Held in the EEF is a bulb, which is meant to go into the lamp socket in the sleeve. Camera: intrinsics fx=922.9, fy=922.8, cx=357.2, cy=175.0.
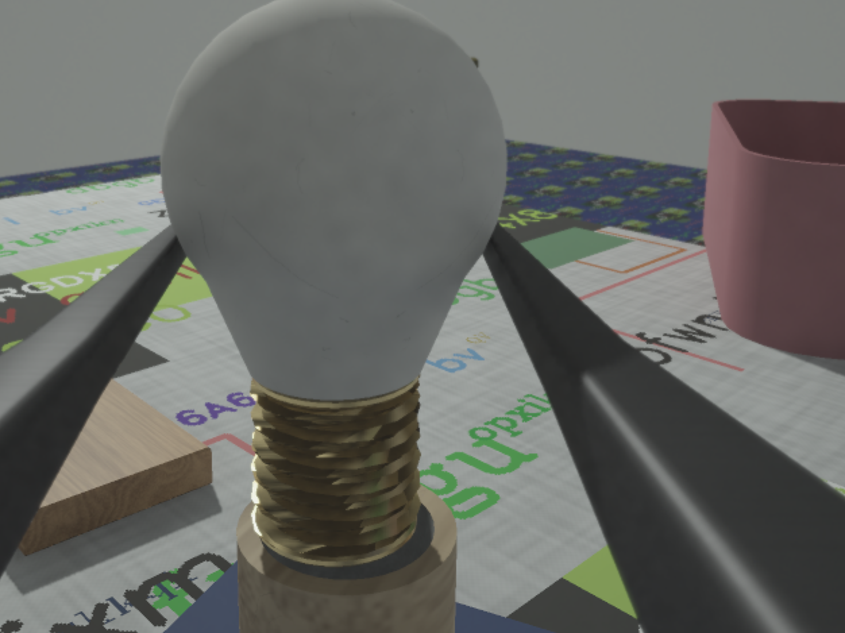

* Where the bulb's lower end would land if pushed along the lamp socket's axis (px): (336, 534)
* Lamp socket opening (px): (346, 524)
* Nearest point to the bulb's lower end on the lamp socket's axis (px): (346, 511)
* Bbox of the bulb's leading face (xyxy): [259, 480, 412, 567]

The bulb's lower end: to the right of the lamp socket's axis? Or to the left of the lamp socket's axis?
Left

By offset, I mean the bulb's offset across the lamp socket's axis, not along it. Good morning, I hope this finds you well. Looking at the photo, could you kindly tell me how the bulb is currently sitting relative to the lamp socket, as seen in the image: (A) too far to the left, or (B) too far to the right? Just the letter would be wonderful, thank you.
A
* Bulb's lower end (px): (336, 520)
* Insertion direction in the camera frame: [0.00, 0.98, 0.20]
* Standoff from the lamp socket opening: 2.3 mm
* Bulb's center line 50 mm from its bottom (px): (334, 204)

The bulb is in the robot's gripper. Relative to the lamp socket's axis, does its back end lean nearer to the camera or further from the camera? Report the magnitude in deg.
0.0 degrees

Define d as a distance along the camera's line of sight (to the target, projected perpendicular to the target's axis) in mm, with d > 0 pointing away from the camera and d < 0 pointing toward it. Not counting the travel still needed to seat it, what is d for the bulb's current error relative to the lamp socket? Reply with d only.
-2.5

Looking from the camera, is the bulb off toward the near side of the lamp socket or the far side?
Near side
